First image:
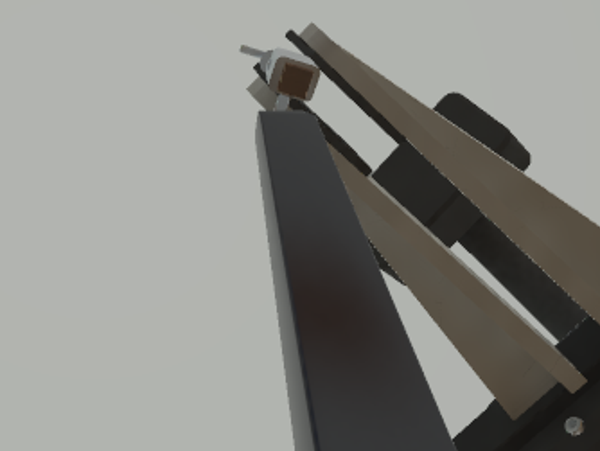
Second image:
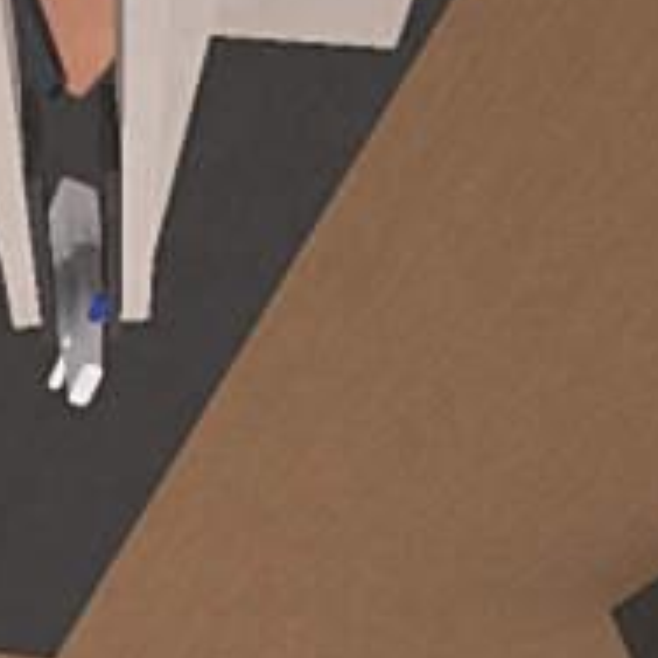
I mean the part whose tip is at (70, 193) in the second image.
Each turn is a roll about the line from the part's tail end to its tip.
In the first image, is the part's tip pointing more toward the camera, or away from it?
Toward
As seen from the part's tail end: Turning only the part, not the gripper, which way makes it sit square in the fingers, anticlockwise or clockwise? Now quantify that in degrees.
26 degrees anticlockwise
